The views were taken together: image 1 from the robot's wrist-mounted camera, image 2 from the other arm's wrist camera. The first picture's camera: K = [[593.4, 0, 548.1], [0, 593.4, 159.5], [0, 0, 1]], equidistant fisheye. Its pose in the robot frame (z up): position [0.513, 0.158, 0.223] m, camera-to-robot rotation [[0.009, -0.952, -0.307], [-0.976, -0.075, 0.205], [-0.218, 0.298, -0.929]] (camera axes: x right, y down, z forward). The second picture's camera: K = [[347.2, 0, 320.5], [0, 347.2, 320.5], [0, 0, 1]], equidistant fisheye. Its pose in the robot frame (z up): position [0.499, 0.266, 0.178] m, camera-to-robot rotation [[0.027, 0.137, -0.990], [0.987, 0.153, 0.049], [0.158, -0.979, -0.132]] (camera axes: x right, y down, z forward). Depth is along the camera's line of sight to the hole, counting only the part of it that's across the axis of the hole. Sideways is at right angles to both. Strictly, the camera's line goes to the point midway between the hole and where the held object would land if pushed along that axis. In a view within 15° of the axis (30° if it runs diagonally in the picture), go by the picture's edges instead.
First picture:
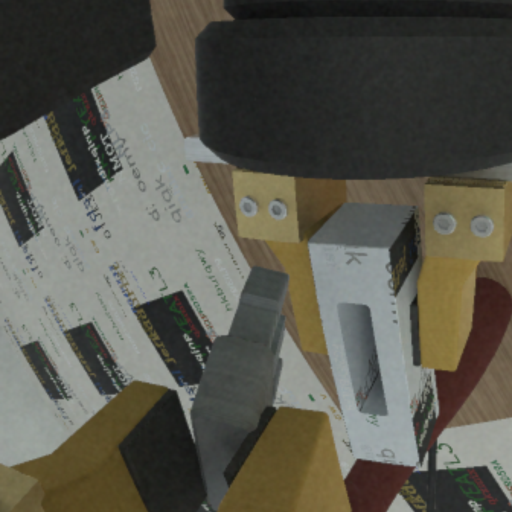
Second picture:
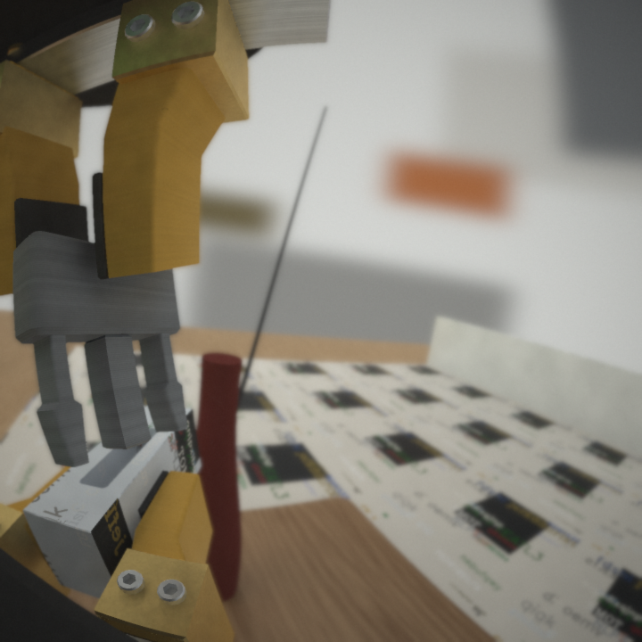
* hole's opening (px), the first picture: (363, 362)
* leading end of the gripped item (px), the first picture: (267, 320)
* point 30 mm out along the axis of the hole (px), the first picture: (317, 449)
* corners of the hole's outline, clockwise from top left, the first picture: (335, 301), (369, 304), (388, 416), (358, 412)
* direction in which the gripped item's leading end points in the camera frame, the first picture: [-0.13, -0.51, 0.85]
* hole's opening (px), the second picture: (123, 453)
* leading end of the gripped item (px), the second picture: (127, 445)
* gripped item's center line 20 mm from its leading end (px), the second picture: (107, 342)
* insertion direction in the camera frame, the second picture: [0.00, 0.99, 0.13]
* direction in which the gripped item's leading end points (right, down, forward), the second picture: [0.20, 0.98, -0.08]
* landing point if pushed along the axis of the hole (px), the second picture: (141, 501)
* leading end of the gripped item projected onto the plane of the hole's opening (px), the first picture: (293, 289)
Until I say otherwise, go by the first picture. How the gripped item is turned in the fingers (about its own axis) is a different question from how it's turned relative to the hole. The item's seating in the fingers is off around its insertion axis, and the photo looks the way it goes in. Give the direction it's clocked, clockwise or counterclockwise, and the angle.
clockwise, 19.1°
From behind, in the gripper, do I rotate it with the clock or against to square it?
against
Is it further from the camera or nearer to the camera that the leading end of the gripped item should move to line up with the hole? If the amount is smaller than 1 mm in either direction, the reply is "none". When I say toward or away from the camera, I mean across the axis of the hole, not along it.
further
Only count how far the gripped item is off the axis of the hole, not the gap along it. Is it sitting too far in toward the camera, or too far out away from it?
Too far in toward the camera
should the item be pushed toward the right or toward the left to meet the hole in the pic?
toward the right
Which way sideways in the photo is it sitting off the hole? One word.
left
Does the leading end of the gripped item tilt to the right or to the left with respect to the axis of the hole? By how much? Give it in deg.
16.5° left
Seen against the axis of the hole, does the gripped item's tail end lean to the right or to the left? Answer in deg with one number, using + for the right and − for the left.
16.5
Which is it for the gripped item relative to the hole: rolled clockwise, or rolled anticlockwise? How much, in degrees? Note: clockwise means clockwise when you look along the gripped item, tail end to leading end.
18.8° clockwise
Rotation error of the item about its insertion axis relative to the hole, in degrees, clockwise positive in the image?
+18.8
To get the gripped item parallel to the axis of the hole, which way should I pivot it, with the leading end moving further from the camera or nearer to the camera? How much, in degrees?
3.7° further
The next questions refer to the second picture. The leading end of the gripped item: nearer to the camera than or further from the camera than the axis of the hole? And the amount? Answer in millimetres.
23.9 mm nearer
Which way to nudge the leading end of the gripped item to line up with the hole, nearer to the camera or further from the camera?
further
